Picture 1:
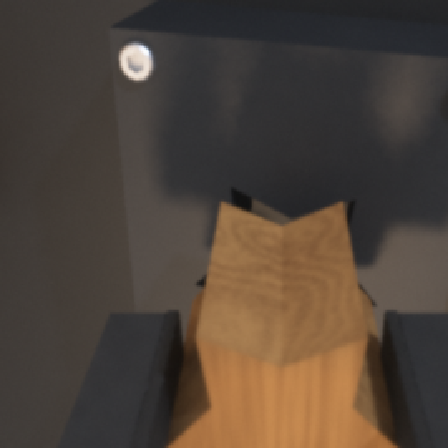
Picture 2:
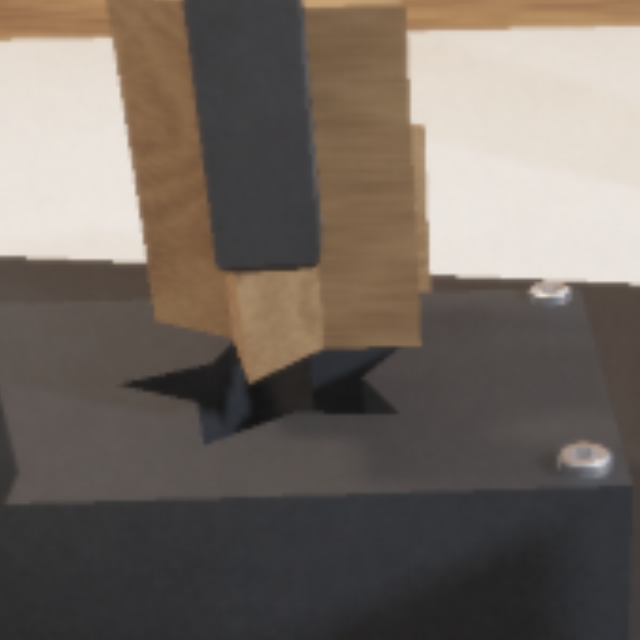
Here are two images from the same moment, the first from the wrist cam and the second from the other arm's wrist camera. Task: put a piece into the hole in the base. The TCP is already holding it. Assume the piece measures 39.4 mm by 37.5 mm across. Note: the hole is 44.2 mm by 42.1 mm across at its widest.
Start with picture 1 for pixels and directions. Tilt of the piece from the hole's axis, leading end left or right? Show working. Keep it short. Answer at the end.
Leading end at (282, 274)
30 mm back along its center line: (282, 359)
If it were straight, that would be at (261, 358)
The difference has a component of 20.7 px right
At about 5.61 px/mm, that's 20.7 / 5.61 = 3.7 mm
Its back end leans asin(3.7 / 30) = 7° that way, so its leading end points left
Final answer: left
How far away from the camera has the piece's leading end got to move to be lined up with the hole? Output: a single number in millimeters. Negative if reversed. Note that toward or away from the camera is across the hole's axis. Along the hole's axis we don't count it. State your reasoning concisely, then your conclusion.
Picture 1: leading end at (282, 274), hole at (287, 269)
Picture 2: leading end at (300, 313), hole at (275, 380)
Let g be the gap along the axis, d the offset away from picture 1's camera, and s the offset to the right in picture 1
s ≈ -0.8 mm
In picture 1 it looks 1.3 mm out along the axis: 0.5 g + 0.86 d = 1.3
In picture 2 it looks 9.3 mm out along the axis: 0.93 g + 0.11 d - 0.36 s = 9.3
Solving: g = 10.2 mm, d = -4.4 mm
Final answer: 4.4
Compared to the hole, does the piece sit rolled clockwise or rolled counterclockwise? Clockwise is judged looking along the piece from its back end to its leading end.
counterclockwise
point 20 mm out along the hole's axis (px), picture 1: (275, 316)
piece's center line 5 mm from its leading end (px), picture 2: (297, 281)
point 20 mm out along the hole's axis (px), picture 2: (263, 249)
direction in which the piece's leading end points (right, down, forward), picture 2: [0.01, 0.84, 0.54]
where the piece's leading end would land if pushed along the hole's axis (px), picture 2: (306, 378)
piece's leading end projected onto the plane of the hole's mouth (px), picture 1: (287, 252)
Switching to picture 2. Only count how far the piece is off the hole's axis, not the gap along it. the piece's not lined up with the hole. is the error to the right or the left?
to the right
